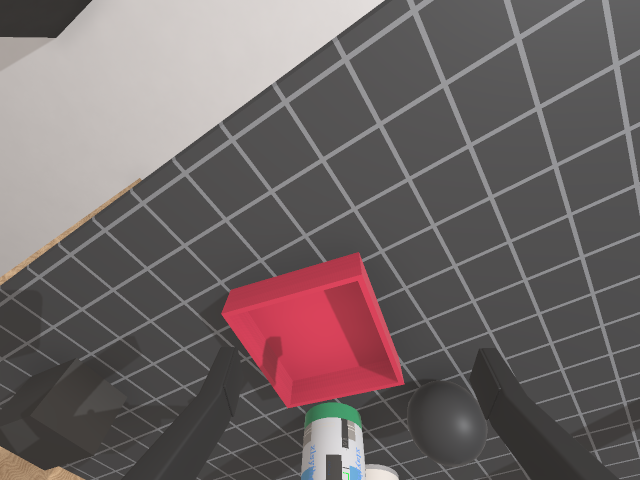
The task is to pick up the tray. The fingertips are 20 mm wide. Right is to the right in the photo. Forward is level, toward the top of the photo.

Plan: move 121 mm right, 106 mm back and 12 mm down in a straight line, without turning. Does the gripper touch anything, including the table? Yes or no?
No
